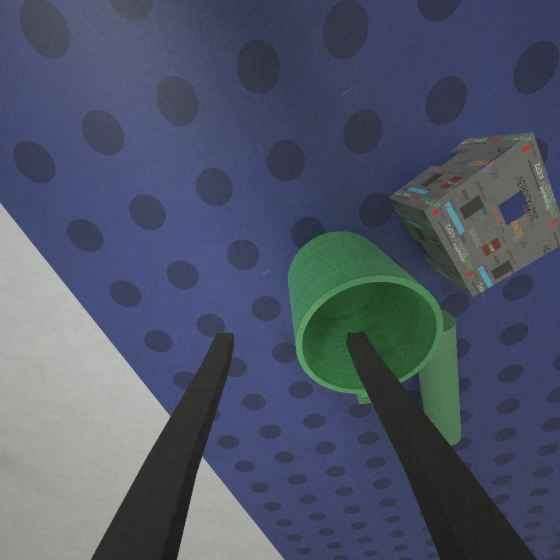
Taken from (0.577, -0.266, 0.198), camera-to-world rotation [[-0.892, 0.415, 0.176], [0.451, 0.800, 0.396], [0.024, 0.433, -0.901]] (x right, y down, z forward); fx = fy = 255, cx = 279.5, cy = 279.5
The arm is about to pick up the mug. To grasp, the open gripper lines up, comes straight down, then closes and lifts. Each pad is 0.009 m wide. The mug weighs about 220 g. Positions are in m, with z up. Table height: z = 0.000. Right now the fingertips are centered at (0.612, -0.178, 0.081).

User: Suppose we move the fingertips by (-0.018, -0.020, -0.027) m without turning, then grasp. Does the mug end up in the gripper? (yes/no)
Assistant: yes

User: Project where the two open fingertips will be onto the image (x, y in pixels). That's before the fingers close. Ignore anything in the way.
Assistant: (248, 277) and (351, 277)

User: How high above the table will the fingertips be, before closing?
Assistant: 0.053 m

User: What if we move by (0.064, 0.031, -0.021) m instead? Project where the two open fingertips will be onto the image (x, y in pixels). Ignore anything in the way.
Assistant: (184, 382) and (272, 382)

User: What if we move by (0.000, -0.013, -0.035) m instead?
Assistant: (230, 291) and (326, 291)

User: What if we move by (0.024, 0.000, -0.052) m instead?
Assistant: (217, 307) and (301, 307)

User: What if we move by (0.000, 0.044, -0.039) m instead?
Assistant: (270, 347) and (353, 346)
